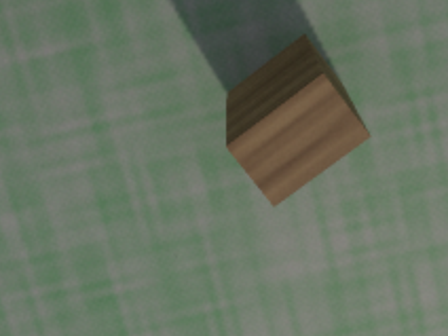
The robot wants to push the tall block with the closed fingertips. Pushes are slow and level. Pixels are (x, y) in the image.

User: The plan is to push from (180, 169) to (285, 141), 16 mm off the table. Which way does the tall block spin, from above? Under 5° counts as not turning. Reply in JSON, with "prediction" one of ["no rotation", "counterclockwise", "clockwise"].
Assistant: {"prediction": "counterclockwise"}
